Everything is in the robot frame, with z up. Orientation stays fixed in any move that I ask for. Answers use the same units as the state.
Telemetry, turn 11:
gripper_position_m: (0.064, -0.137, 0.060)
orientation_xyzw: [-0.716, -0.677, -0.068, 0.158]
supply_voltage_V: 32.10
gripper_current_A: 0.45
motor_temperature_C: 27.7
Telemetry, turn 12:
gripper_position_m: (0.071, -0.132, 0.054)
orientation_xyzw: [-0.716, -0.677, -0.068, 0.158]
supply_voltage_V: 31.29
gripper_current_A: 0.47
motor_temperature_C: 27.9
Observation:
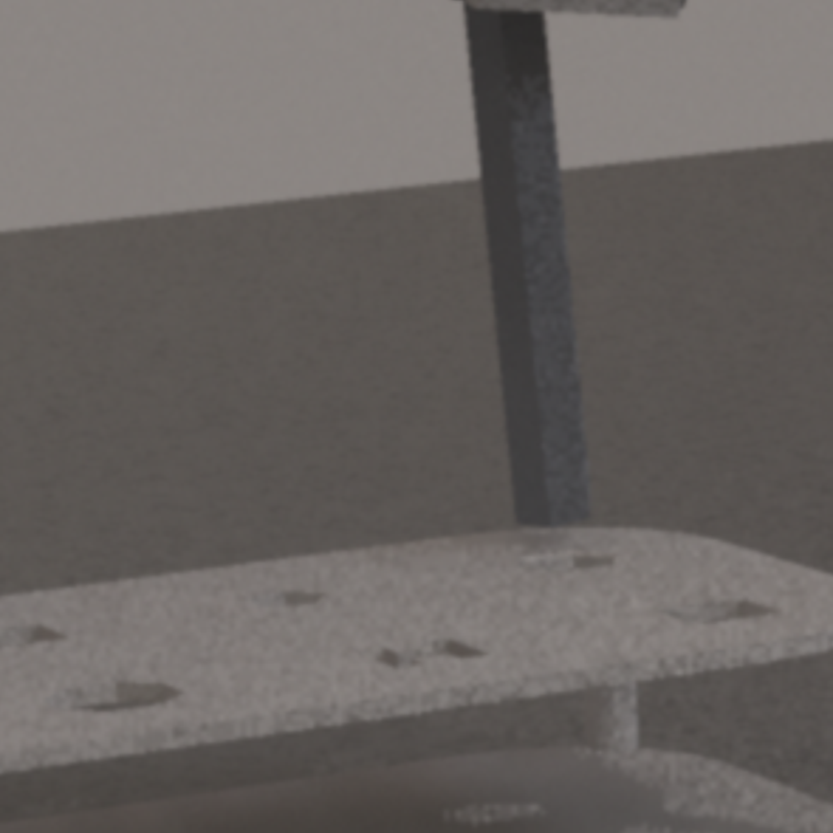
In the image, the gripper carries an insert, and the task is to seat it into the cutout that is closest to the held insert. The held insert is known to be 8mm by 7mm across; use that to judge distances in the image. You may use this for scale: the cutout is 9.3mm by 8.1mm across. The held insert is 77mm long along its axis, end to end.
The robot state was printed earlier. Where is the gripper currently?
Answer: (0.071, -0.132, 0.054)

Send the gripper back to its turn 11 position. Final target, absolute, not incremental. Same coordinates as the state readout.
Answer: (0.064, -0.137, 0.060)
